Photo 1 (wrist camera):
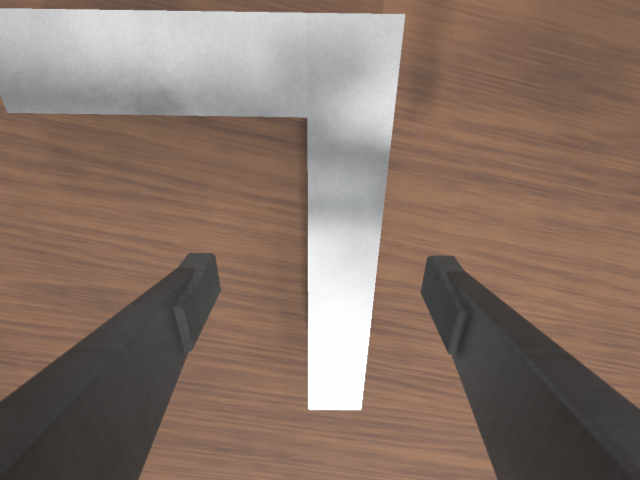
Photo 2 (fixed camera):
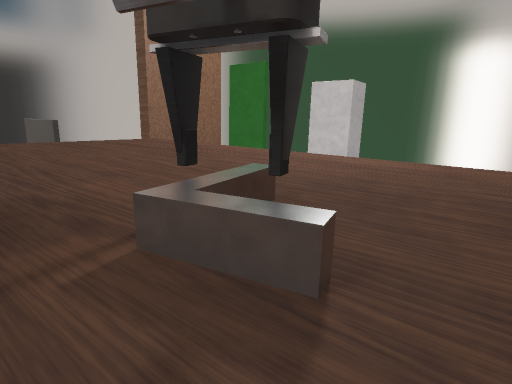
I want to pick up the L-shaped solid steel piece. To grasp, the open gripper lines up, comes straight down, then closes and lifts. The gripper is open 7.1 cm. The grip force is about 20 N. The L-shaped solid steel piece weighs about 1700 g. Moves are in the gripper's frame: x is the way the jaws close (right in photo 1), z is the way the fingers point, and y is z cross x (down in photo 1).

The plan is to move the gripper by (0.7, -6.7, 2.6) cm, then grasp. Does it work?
No

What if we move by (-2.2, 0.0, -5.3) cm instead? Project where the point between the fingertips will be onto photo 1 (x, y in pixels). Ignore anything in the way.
(205, 420)

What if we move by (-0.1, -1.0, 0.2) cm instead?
(319, 246)

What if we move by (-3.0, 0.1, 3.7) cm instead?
(256, 230)
